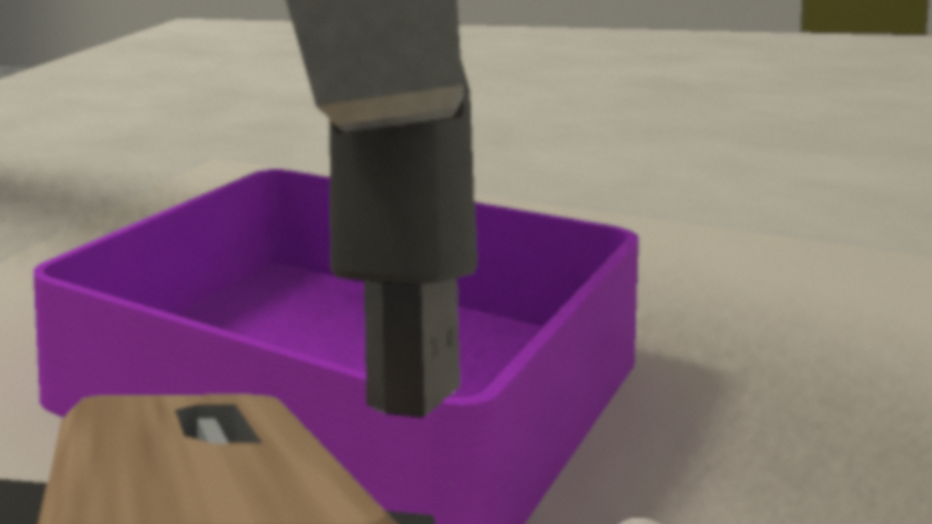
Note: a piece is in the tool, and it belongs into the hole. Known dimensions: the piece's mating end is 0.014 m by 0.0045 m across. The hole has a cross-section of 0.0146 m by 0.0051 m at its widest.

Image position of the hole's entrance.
[213, 422]
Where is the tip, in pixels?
[412, 400]
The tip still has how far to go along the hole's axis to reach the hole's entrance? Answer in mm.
2 mm
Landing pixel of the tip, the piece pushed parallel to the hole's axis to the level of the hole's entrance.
[414, 421]
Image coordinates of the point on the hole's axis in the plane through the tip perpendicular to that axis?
[213, 400]
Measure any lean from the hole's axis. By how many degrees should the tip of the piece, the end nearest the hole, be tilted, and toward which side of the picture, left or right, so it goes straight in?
2° to the right
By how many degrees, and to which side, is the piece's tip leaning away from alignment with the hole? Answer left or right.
2 degrees, left
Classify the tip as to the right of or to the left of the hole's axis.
right
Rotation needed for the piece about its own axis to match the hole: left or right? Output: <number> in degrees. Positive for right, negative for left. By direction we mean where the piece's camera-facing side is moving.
+28
